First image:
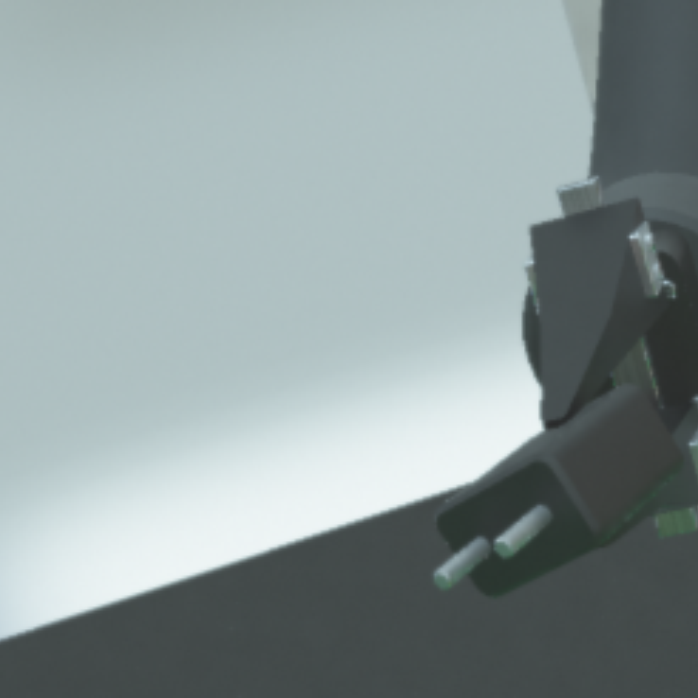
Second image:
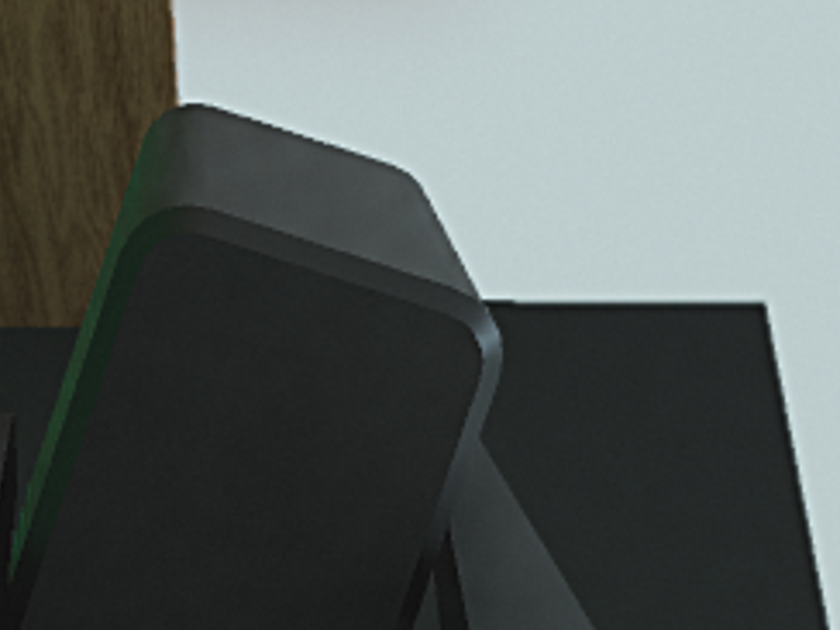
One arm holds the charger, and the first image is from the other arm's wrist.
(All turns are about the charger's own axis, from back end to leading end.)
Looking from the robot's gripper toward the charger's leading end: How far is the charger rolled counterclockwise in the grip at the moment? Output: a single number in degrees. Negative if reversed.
-19
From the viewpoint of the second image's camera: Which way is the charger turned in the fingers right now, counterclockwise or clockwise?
clockwise
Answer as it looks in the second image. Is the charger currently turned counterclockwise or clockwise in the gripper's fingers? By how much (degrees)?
clockwise, 19°
